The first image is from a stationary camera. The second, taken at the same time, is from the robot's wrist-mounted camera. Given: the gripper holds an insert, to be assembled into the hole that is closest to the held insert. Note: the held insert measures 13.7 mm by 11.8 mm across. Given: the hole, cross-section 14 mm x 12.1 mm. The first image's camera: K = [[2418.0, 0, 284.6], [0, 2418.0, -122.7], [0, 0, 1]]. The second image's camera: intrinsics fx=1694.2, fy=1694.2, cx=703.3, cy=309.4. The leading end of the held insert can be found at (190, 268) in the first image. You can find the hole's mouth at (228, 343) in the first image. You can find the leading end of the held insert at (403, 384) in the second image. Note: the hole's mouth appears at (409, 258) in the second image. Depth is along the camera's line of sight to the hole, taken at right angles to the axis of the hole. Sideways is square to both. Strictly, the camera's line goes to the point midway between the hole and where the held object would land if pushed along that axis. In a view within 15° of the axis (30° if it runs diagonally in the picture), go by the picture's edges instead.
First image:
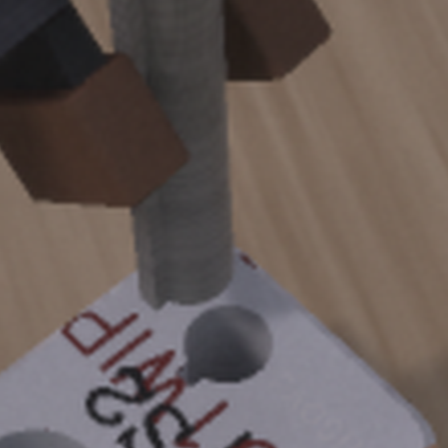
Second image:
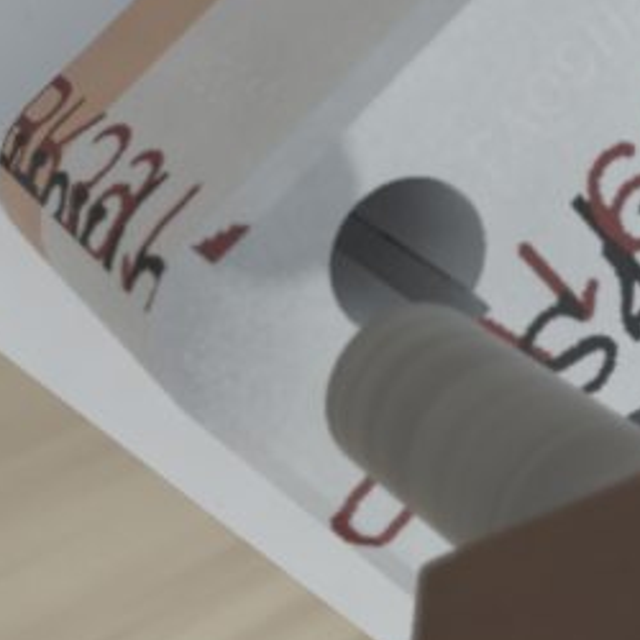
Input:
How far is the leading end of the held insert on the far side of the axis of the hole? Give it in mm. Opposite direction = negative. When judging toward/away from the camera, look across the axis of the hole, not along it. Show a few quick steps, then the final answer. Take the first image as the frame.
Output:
The first image: tip at (190, 268), hole at (228, 343)
The second image: tip at (403, 384), hole at (409, 258)
Let g be the gap along the axis, d the offset away from the first image's camera, and s the offset to the right in the first image
s ≈ -4.6 mm
In the first image it looks 10.0 mm out along the axis: 0.52 g + 0.85 d + 0.01 s = 10.0
In the second image it looks 4.3 mm out along the axis: 0.51 g - 0.65 d - 0.56 s = 4.3
Solving: g = 10.4 mm, d = 5.5 mm
So: +5.5
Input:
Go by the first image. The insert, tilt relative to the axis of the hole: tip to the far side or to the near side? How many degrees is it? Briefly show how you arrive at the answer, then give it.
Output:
If it were straight, the insert would be seen about 33° from end-on
It's seen about 30° from end-on
Its back end leans 33 - 30 = 3° to the near side, so its tip points to the far side
So: far side, 3°
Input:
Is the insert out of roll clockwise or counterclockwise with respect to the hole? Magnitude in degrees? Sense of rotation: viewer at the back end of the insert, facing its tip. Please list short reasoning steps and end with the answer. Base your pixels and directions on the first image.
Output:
Across its tip, its midline runs from (158, 298) to (221, 238)
Matched to the hole, that would run from (155, 296) to (224, 241)
So it's rolled about 5° counterclockwise
So: counterclockwise, 5°
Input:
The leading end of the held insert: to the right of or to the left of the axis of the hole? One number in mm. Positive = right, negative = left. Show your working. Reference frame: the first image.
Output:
Tip at (190, 268), hole at (228, 343)
Gap along the axis ≈ 10.3 mm
Pushed straight in, it lands at (192, 310)
Its miss has a component of 34.2 px left
Scale that way ≈ 7.42 px/mm
Offset = 34.2 / 7.42 = 4.6 mm
So: -4.6
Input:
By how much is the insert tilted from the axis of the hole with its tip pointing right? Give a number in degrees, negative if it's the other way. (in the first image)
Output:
+1
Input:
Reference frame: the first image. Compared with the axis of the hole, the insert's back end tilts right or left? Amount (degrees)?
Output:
left, 1°
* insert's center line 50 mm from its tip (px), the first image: (173, 50)
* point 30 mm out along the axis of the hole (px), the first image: (223, 216)
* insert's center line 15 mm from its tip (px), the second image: (524, 473)
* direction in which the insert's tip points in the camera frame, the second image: [-0.60, -0.31, 0.73]
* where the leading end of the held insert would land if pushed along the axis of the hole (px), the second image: (340, 333)
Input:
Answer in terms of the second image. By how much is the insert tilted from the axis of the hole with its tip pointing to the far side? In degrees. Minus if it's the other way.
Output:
-3
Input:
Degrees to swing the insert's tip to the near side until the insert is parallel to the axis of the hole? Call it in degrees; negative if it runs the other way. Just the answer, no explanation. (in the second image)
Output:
-3
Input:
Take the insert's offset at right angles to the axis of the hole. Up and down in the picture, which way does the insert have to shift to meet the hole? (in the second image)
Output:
Up
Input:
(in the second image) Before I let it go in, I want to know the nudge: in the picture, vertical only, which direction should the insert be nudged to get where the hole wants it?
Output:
Up
